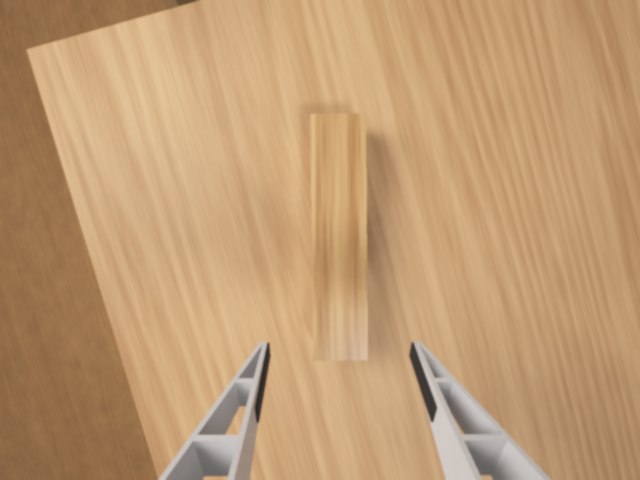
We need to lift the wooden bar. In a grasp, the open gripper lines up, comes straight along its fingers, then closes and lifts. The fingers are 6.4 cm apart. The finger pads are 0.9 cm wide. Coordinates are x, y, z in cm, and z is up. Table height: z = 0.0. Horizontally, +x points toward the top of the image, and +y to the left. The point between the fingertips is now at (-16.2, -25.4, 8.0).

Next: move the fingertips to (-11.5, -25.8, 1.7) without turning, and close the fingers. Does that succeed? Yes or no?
Yes

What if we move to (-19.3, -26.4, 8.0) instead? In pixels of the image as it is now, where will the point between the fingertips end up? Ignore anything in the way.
(361, 413)

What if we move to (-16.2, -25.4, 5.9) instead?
(337, 332)

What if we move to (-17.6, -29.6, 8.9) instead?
(439, 387)

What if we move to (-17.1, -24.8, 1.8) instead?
(324, 324)

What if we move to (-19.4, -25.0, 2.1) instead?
(328, 360)

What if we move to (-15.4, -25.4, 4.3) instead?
(335, 308)

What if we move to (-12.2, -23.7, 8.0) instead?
(304, 260)
